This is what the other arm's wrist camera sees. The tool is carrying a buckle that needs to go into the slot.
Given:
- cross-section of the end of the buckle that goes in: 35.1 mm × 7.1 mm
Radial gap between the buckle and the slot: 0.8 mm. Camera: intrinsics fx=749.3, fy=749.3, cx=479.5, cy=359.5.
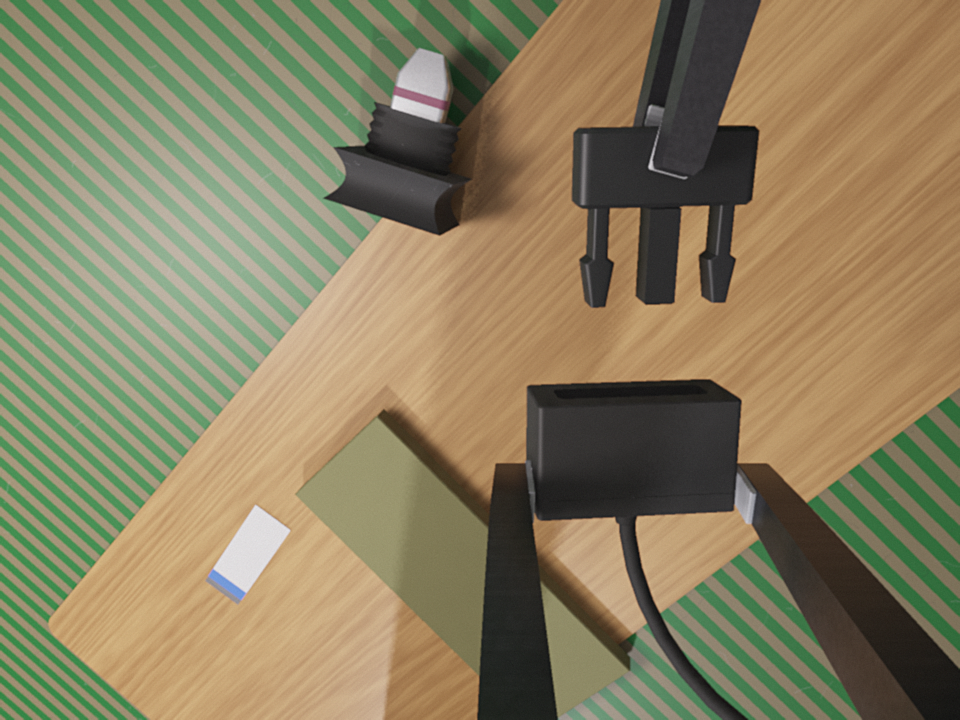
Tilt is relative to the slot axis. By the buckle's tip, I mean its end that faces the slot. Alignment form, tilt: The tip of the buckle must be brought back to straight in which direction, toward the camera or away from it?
The tip must be brought back 6° toward the camera.

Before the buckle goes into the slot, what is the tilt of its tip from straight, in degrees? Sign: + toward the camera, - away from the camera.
-6°

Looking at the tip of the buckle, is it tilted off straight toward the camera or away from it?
Away

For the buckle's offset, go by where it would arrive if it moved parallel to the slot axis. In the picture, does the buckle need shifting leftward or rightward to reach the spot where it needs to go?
It needs shifting leftward.

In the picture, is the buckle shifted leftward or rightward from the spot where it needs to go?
It's shifted rightward.

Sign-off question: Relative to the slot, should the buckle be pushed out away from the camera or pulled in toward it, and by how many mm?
Out away from the camera, 3.2 mm

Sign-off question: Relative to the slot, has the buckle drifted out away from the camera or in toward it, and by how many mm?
In toward the camera, 3.2 mm

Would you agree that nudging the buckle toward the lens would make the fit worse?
Yes
